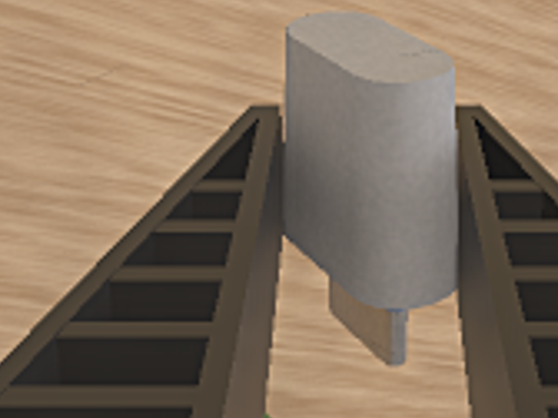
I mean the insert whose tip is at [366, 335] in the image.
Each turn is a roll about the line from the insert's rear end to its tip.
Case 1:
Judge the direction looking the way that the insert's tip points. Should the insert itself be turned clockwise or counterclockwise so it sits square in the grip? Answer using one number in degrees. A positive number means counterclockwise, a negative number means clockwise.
-32
